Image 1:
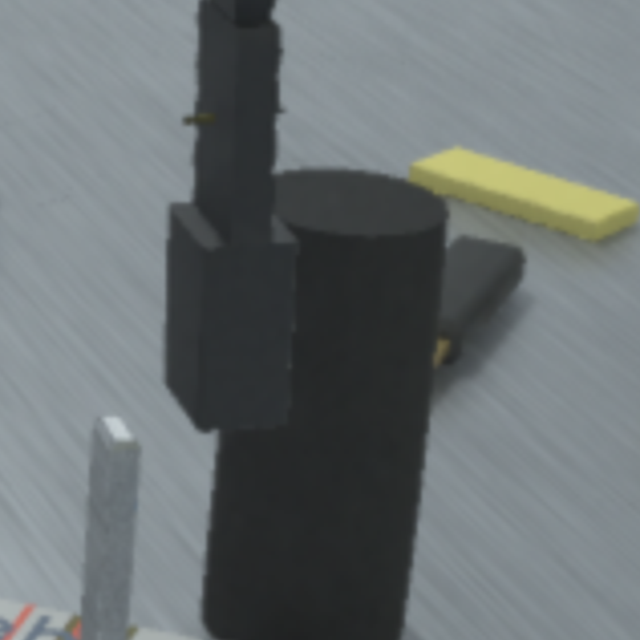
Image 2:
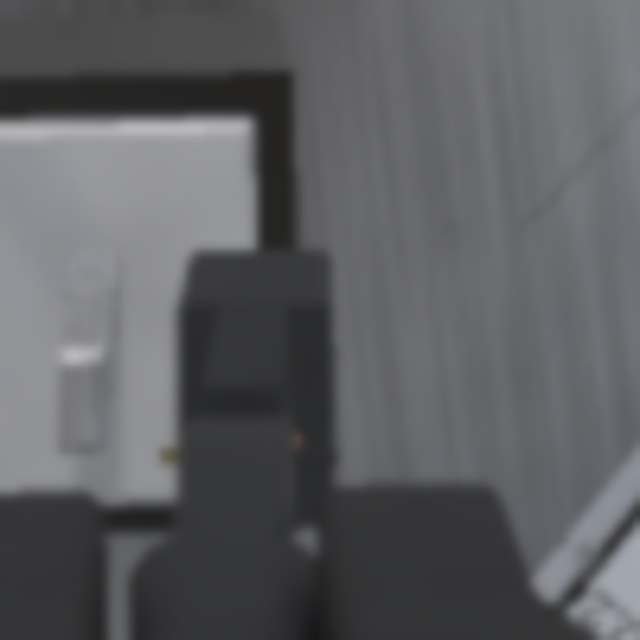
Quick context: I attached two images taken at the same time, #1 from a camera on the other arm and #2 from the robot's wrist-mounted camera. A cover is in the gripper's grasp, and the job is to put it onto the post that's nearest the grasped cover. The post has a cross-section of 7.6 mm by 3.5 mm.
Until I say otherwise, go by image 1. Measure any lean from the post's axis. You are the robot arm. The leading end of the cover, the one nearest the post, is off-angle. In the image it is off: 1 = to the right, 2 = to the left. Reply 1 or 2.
1
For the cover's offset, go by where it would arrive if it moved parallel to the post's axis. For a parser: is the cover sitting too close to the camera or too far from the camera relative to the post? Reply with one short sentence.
It is too far from the camera.
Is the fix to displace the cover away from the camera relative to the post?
No
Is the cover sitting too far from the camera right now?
Yes
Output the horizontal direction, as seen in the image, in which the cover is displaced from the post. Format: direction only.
right
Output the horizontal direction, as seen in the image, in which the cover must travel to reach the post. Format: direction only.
left
